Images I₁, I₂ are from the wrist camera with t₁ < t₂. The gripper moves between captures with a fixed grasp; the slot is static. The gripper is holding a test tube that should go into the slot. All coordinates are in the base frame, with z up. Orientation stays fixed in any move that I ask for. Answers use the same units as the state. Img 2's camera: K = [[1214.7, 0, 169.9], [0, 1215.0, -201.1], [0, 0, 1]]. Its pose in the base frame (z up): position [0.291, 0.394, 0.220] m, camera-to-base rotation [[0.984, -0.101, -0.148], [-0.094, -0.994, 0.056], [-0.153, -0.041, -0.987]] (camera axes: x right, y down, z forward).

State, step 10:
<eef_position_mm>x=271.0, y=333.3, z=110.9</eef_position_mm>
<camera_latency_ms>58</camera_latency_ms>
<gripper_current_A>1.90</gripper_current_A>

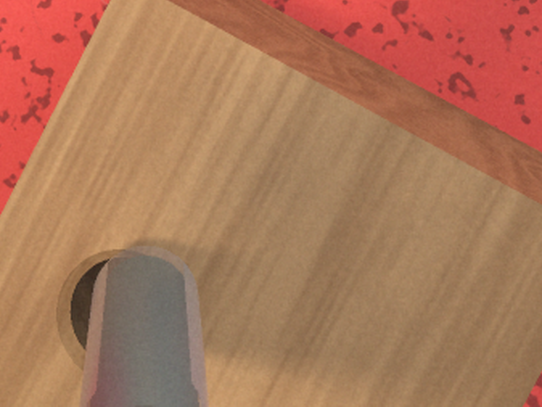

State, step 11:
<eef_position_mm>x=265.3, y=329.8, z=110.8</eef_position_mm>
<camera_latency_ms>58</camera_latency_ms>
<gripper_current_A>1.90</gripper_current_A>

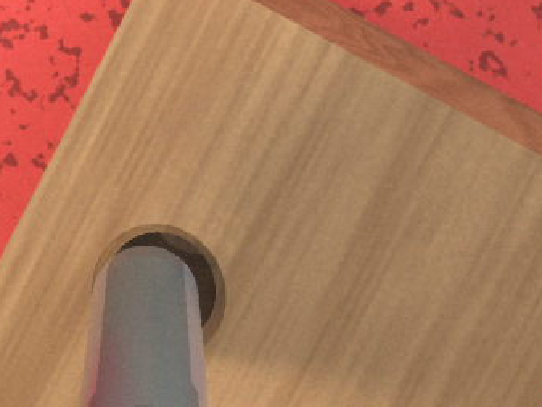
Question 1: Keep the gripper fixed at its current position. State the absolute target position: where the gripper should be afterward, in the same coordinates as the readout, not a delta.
x=265.3, y=329.8, z=110.8

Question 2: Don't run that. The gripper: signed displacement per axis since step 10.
x=-5.7, y=-3.5, z=-0.1

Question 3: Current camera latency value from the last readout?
58 ms
